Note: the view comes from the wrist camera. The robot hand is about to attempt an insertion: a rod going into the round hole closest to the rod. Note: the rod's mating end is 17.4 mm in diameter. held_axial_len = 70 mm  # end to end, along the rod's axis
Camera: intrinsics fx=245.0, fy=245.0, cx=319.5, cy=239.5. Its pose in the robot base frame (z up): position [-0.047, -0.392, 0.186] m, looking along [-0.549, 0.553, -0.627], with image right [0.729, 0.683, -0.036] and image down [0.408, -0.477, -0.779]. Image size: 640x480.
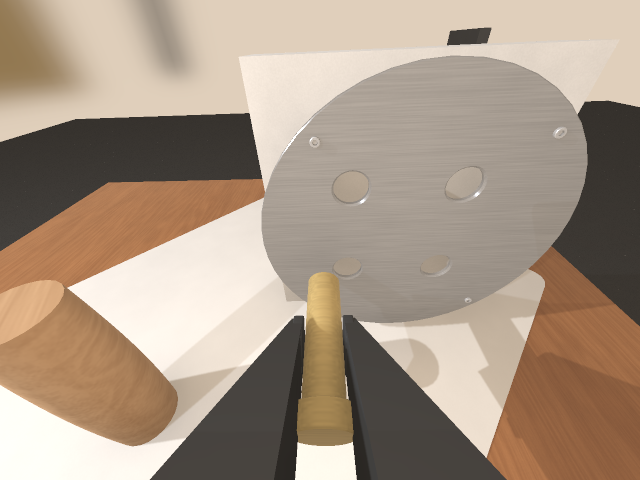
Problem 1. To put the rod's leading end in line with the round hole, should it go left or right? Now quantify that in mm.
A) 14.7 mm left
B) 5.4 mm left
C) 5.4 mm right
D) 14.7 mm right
D

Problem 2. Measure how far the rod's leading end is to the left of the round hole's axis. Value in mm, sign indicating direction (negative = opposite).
+14.7

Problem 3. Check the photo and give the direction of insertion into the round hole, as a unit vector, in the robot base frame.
[-0.69, 0.73, 0.00]

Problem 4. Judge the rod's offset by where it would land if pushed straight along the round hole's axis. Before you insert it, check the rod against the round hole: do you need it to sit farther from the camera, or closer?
Farther

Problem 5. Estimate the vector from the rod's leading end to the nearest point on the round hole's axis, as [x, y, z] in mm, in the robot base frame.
[11.0, 10.4, -6.4]

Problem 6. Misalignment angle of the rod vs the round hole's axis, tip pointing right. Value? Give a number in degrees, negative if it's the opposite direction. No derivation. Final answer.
+1

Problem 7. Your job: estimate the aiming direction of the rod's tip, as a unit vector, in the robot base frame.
[-0.67, 0.74, 0.01]
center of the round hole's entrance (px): (347, 268)
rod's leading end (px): (323, 282)
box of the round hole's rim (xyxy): [333, 258, 361, 278]
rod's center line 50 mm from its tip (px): (323, 376)
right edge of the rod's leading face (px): (339, 281)
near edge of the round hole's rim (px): (347, 258)
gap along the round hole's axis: 16.5 mm
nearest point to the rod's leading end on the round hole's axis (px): (350, 289)
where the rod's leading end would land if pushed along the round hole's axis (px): (323, 262)
